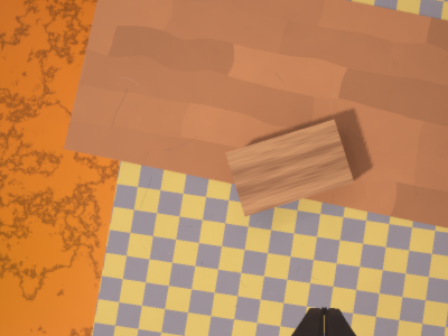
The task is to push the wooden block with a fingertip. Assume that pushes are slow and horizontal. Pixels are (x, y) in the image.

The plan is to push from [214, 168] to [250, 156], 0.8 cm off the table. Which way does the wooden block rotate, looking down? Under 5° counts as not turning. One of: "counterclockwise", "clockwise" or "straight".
clockwise

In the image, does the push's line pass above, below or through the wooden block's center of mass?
Above it
